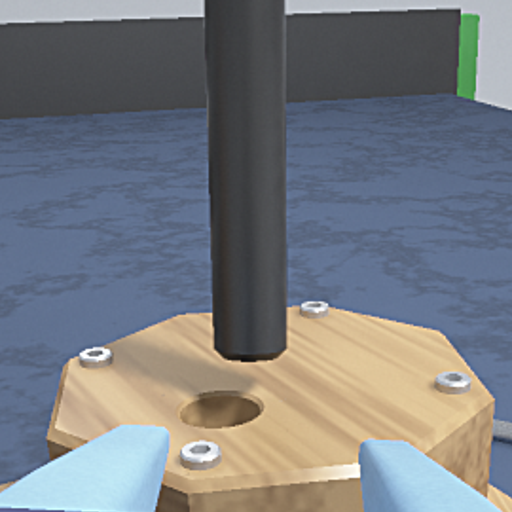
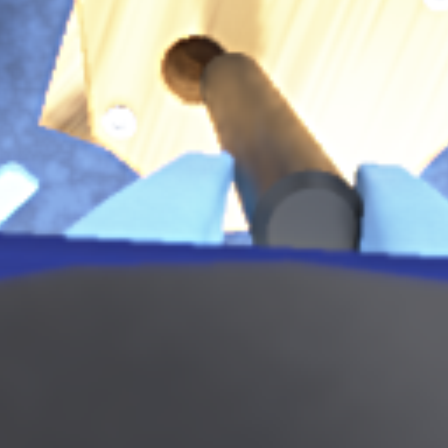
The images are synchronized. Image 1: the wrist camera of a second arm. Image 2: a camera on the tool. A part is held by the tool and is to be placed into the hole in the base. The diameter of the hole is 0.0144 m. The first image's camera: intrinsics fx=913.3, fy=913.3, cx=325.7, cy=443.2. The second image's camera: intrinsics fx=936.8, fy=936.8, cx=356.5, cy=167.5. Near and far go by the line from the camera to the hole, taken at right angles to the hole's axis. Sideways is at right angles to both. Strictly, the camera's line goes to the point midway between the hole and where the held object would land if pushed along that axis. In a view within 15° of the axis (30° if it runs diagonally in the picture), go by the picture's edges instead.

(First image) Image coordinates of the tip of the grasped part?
(250, 357)
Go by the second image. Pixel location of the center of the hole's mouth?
(195, 70)
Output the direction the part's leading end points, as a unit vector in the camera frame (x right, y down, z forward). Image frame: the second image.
[-0.22, -0.27, 0.94]
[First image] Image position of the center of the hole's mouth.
(219, 408)
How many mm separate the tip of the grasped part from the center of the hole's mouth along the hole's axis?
7.3 mm
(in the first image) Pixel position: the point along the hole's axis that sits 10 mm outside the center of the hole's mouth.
(215, 356)
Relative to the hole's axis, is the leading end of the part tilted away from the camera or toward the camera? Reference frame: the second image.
away
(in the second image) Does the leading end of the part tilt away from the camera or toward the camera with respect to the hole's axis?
away
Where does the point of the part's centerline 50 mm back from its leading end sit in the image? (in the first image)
(245, 58)
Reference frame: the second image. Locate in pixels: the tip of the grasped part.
(232, 84)
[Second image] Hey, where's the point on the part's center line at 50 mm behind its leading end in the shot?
(265, 145)
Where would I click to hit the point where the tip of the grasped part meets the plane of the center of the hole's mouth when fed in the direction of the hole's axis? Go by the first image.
(252, 393)
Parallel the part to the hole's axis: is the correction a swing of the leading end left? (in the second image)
no
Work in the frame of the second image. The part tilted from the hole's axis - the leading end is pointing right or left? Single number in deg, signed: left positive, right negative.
8
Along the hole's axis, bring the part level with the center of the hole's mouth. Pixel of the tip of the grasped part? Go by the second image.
(235, 73)
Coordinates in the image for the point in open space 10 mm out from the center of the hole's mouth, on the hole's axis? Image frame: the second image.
(189, 84)
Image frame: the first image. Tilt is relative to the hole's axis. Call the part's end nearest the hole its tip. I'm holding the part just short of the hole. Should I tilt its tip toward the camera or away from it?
Away from the camera.
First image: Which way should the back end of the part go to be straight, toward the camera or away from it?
Toward the camera, by 12°.
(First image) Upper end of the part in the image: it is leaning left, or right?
right
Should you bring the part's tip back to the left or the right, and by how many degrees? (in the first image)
The right, 3°
